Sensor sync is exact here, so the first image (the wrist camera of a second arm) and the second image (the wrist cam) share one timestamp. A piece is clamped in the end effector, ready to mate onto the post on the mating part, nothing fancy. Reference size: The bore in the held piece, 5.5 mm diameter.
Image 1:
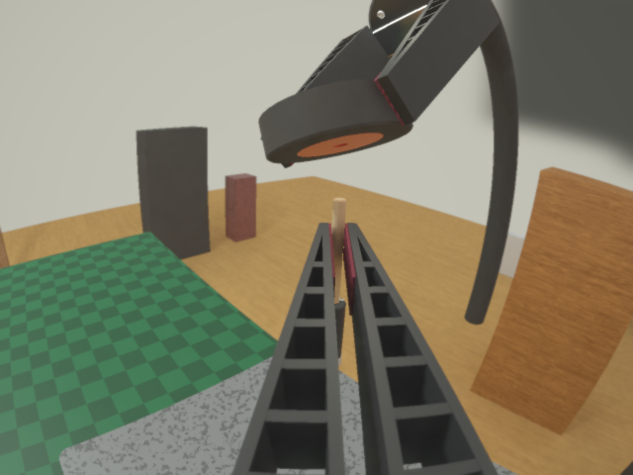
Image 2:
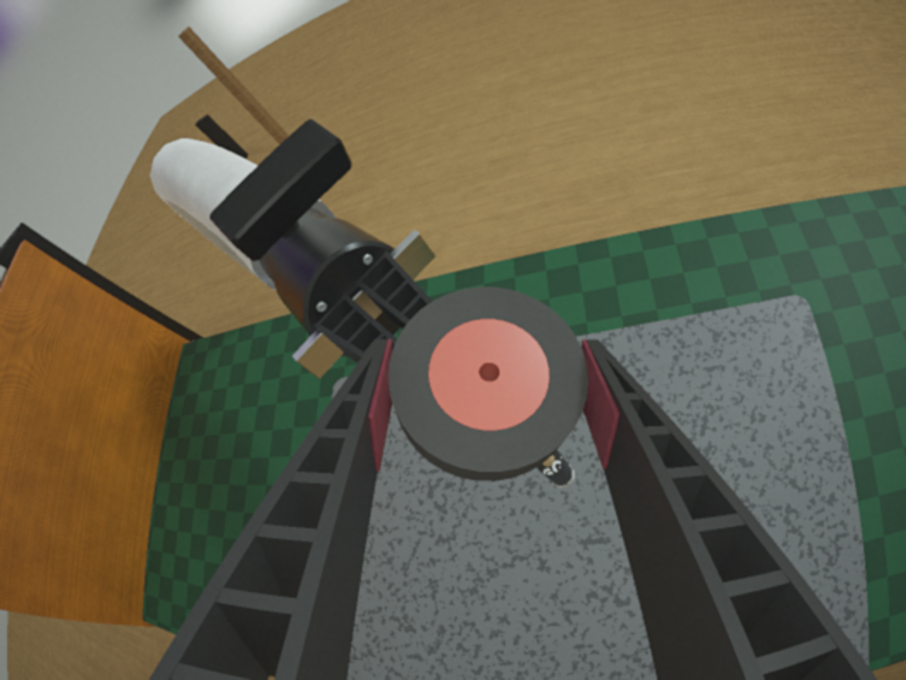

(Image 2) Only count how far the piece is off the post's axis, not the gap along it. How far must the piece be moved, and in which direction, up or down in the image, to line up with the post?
6.3 mm down

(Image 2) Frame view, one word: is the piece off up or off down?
up

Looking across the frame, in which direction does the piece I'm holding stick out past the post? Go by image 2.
To the left.

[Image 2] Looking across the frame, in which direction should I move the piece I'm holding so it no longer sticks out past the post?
To the right.

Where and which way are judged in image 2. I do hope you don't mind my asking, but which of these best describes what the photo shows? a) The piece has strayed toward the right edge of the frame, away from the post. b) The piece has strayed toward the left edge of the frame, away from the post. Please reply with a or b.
b

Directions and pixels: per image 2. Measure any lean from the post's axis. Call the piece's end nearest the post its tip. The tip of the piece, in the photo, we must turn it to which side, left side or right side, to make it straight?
right
